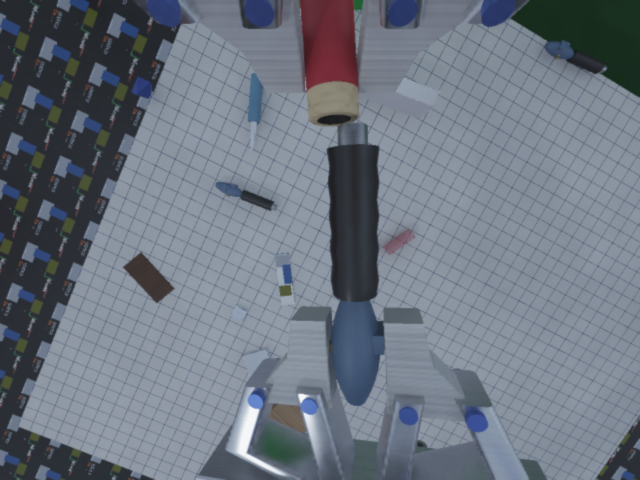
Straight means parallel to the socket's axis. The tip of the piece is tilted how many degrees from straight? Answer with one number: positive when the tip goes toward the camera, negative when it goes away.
+2.2°
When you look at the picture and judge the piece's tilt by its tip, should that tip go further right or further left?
The tip should go further left.
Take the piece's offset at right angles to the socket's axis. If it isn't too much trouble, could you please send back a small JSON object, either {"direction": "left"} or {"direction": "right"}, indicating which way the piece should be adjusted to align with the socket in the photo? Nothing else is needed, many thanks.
{"direction": "left"}
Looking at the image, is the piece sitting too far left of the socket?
No
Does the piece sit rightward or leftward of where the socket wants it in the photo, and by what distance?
Rightward, 4.3 mm
